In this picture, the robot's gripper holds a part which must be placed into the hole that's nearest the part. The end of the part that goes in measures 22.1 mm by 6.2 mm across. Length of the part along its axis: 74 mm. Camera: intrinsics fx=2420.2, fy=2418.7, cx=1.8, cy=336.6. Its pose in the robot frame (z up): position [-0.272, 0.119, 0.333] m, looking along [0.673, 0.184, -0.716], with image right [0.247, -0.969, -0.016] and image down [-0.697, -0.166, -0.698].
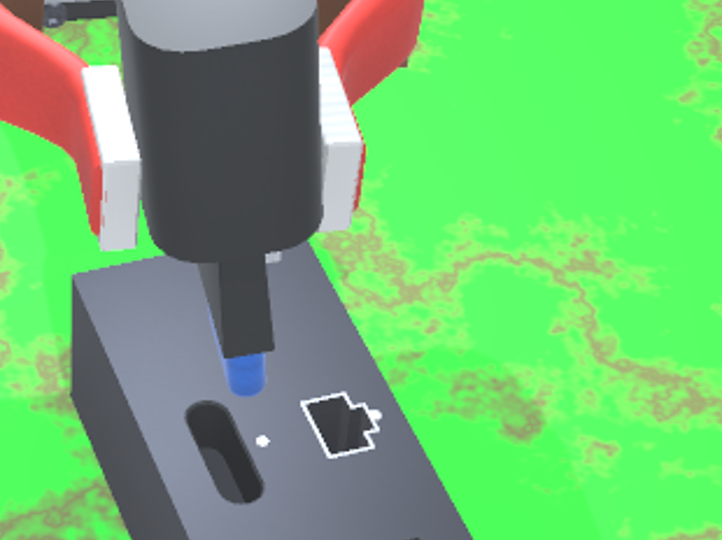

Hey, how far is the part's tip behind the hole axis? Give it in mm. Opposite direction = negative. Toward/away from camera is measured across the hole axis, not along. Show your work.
Tip at [237, 350], hole at [224, 451]
Gap along the axis ≈ 20.2 mm
Pushed straight in, it lands at [230, 435]
Its miss has a component of 16.7 px away from the viewer
Scale that way ≈ 4.49 px/mm
Offset = 16.7 / 4.49 = 3.7 mm
Answer: 3.7
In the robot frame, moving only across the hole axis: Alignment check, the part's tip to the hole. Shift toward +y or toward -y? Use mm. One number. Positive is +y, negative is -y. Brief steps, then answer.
Move to the right ≈ -0.9 mm, along [0.13, -0.99, 0.00]
Move away from the viewer ≈ -3.7 mm, along [0.99, 0.13, 0.00]
y: -0.9 × -0.99 + -3.7 × 0.13 = 0.4 mm
Answer: 0.4
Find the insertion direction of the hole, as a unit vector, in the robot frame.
[0.00, 0.00, -1.00]
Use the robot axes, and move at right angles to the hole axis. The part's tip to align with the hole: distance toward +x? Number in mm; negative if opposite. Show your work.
Move to the right ≈ -0.9 mm, along [0.13, -0.99, 0.00]
Move away from the viewer ≈ -3.7 mm, along [0.99, 0.13, 0.00]
x: -0.9 × 0.13 + -3.7 × 0.99 = -3.8 mm
Answer: -3.8
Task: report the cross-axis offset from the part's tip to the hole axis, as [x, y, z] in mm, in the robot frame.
[-3.8, 0.4, 0.0]
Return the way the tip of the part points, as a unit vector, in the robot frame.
[0.01, -0.10, -1.00]
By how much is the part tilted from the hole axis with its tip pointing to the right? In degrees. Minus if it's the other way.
6
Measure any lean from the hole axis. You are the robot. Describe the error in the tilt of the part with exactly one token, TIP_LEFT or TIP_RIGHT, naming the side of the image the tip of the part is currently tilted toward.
TIP_RIGHT
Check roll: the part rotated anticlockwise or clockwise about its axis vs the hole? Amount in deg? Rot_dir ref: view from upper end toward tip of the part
9° clockwise
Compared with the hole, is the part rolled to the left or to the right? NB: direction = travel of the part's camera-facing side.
left
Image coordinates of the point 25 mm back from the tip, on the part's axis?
[229, 236]
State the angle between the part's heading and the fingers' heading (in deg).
88
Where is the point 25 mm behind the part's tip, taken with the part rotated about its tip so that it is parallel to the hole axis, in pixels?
[245, 237]
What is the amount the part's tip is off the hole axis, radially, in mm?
3.8
